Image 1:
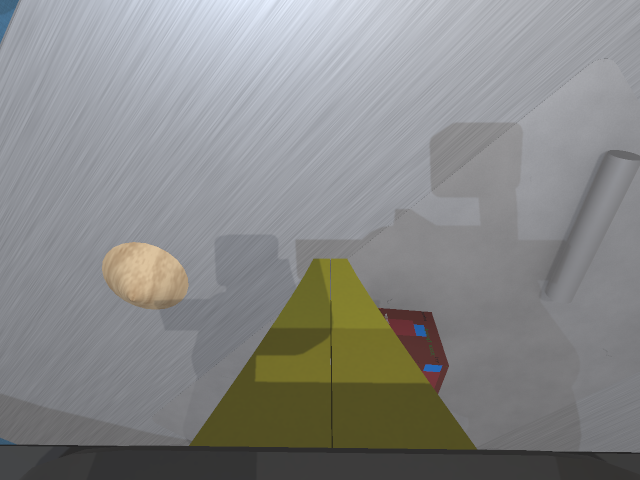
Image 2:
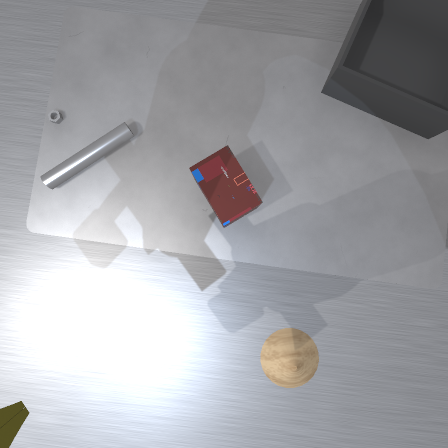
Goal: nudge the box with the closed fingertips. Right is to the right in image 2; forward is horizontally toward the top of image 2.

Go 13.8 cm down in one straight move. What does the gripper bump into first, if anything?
Nothing
